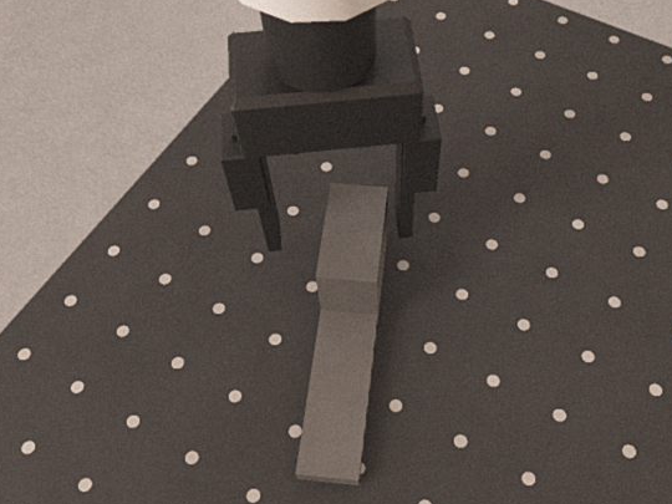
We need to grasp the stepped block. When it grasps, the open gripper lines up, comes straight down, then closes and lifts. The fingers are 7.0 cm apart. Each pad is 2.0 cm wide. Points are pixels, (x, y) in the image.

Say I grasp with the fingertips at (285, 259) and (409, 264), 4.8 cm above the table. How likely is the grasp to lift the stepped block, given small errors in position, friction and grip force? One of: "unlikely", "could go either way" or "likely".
could go either way
